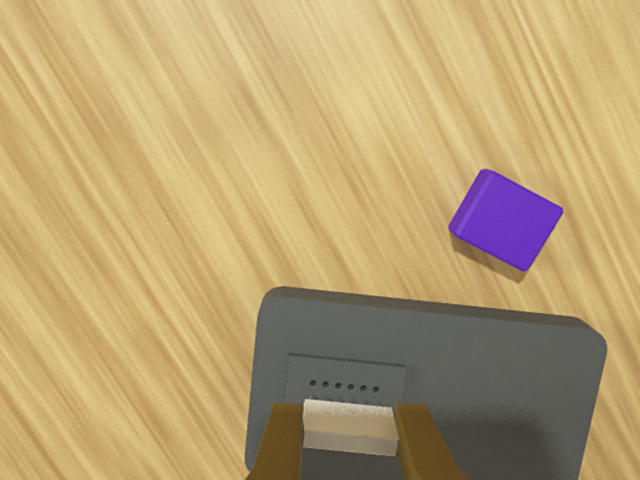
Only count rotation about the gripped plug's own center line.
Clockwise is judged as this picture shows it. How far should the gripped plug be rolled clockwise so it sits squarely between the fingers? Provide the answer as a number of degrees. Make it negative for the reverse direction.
-6
